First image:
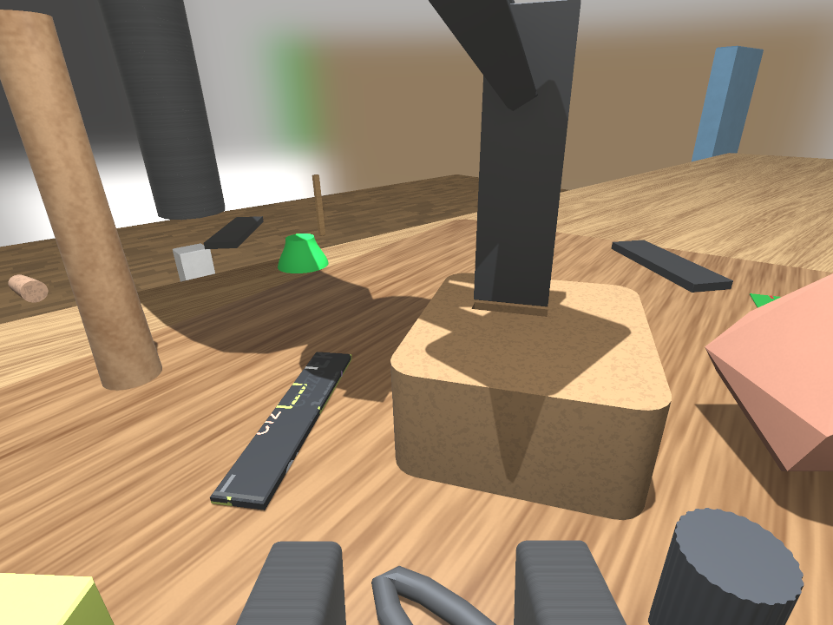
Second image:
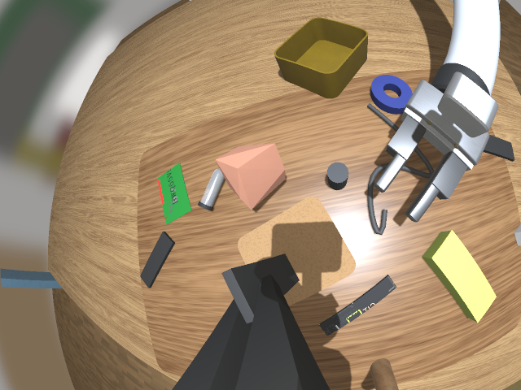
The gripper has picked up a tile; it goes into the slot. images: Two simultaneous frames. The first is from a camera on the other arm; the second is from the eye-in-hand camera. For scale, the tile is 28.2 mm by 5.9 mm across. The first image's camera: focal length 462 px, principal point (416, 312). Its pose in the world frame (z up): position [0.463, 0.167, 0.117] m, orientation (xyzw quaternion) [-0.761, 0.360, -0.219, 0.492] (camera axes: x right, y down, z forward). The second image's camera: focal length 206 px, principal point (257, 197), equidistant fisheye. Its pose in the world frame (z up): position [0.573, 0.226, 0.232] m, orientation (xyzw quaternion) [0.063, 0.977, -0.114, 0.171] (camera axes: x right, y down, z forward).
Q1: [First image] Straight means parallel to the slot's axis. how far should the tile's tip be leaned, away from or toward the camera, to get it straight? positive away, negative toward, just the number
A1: +3°
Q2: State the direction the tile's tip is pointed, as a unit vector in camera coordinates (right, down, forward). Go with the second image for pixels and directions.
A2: [0.39, 0.18, 0.90]
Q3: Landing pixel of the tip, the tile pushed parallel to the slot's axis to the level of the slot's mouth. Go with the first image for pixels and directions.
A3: (510, 310)
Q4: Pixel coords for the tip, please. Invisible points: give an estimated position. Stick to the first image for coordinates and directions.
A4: (510, 300)
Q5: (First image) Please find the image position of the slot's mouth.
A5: (509, 309)
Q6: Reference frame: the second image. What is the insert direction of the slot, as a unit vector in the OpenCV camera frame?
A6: [0.35, 0.20, 0.92]
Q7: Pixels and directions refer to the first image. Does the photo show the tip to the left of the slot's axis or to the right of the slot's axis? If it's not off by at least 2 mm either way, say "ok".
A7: ok
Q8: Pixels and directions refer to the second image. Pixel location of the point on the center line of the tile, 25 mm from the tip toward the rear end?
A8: (281, 272)
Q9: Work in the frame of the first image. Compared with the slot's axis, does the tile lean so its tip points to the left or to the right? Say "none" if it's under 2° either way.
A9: none
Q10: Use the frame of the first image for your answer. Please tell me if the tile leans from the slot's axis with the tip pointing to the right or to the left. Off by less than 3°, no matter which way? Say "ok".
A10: ok
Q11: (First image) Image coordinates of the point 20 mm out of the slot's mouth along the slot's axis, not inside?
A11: (512, 261)
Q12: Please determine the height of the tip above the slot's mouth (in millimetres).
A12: 4.3
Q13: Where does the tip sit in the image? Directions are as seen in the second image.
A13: (289, 268)
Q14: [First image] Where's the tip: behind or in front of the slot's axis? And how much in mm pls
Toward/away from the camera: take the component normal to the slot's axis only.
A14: 1.4 mm in front
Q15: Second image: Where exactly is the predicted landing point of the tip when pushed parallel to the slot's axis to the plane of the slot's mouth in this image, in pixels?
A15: (290, 267)
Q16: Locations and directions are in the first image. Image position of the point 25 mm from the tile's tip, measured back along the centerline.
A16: (515, 237)
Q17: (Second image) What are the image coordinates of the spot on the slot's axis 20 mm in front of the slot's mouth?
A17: (284, 271)
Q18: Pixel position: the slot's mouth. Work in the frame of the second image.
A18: (289, 268)
